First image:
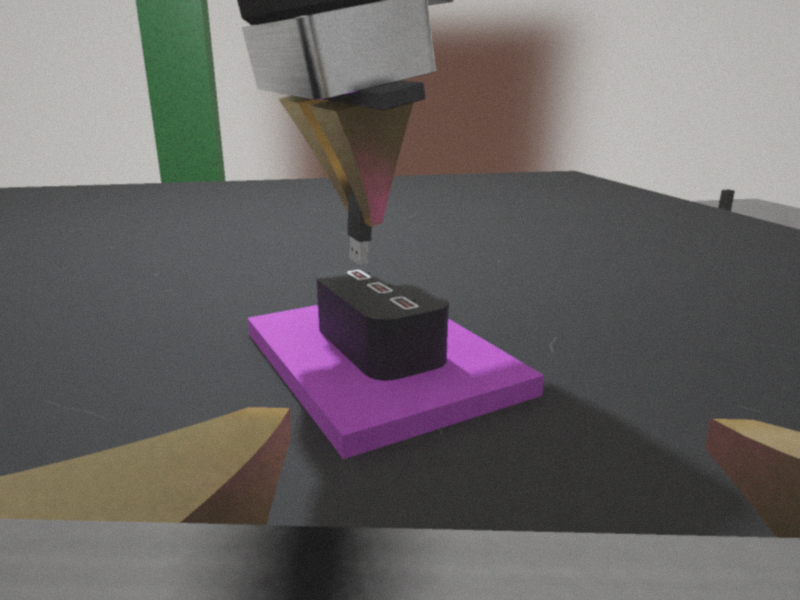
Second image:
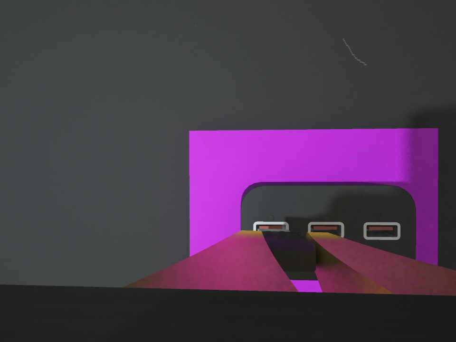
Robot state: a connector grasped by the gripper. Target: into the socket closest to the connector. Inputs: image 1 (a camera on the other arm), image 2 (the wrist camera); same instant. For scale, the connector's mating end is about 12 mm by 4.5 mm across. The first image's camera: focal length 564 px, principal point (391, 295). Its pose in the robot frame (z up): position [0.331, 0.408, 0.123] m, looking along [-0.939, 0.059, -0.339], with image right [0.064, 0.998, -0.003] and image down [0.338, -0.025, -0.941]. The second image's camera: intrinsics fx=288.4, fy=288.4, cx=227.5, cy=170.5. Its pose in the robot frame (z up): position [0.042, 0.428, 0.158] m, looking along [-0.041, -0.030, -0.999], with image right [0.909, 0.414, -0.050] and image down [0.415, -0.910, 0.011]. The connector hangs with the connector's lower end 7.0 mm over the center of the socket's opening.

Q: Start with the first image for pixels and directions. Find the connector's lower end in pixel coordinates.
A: (358, 261)
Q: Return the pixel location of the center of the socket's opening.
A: (358, 274)
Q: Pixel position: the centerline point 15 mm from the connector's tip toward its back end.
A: (359, 231)
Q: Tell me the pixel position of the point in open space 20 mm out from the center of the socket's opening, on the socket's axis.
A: (357, 235)
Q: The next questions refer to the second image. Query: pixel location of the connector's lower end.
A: (272, 234)
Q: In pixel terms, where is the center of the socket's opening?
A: (271, 230)
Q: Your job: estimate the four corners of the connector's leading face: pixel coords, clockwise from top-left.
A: (257, 228), (288, 229), (287, 240), (257, 240)
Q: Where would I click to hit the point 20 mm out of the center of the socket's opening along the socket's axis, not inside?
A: (276, 242)
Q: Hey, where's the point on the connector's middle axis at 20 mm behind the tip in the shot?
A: (282, 246)
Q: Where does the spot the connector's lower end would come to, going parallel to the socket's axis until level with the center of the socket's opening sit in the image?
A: (270, 230)
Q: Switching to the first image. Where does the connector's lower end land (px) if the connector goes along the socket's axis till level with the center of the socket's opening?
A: (358, 274)
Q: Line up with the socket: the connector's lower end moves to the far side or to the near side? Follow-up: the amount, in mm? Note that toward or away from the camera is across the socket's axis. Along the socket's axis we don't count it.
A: 0.1 mm to the far side
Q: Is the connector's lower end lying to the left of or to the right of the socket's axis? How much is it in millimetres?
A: 0.2 mm left
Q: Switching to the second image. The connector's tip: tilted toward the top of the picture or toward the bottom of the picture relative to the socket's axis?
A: Down
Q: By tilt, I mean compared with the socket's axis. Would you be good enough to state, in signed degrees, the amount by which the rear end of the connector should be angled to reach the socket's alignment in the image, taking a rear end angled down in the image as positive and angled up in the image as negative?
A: +2°
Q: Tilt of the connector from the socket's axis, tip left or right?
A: Left
